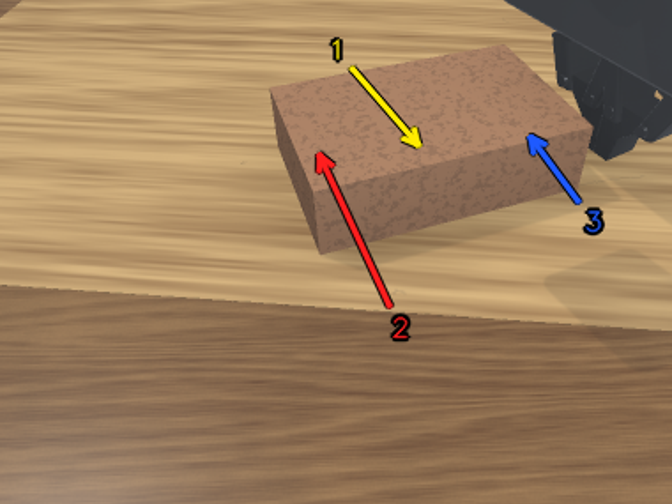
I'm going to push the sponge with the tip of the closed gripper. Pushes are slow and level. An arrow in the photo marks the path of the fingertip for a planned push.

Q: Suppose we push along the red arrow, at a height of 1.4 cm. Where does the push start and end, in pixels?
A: From (389, 305) to (319, 155)

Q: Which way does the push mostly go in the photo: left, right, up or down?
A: up

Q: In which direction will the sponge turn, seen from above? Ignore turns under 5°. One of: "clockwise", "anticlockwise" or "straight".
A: clockwise
